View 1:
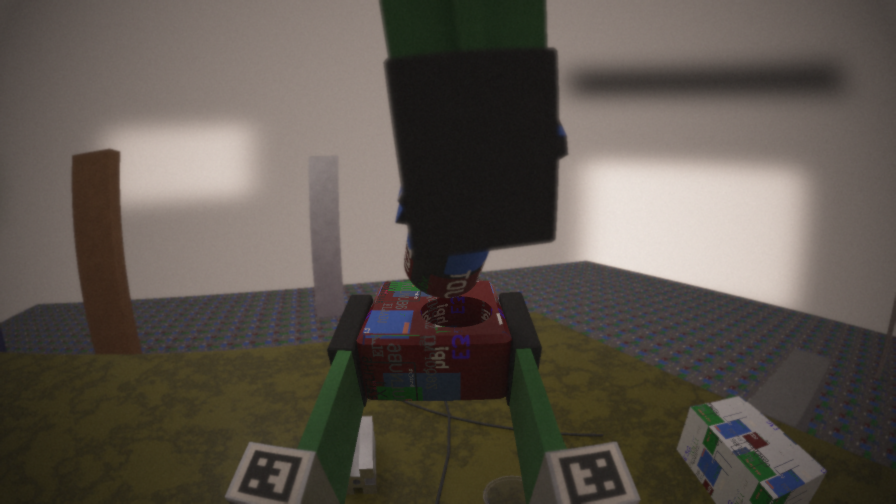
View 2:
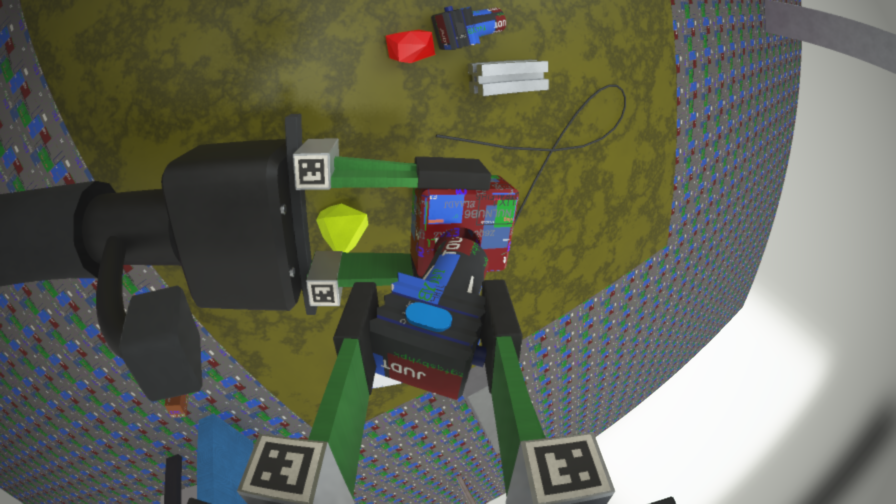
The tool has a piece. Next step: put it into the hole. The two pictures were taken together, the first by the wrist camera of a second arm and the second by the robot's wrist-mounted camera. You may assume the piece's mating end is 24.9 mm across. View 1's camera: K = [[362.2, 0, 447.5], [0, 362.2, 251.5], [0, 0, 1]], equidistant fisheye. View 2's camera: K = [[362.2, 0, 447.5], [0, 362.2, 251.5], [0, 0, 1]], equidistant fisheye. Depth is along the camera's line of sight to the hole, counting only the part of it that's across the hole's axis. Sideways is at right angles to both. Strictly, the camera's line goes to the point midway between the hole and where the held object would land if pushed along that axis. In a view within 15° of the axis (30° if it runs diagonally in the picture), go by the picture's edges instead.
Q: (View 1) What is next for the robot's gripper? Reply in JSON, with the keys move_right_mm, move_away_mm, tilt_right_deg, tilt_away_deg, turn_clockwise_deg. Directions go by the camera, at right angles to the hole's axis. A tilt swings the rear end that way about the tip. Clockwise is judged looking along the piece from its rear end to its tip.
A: {"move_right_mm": 4.8, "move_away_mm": 2.7, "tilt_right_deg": -11, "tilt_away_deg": 32, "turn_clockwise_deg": 0}

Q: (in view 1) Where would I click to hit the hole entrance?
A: (456, 310)

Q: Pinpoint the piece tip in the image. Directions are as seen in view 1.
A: (441, 268)

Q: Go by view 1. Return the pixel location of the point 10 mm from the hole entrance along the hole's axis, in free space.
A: (456, 283)

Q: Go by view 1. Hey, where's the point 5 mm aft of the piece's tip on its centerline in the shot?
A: (444, 258)

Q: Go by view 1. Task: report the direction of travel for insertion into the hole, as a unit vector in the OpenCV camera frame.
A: [0.02, 0.96, 0.28]

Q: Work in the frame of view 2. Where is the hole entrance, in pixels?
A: (457, 249)

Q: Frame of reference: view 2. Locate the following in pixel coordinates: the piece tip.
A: (462, 258)

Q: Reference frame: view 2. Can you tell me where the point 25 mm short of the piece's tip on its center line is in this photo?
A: (447, 295)

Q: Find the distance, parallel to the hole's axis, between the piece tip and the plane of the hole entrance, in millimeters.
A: 16.6 mm

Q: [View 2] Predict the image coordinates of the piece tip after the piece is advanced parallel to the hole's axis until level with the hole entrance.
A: (453, 241)

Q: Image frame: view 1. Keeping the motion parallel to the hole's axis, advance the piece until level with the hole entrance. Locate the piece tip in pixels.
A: (442, 313)
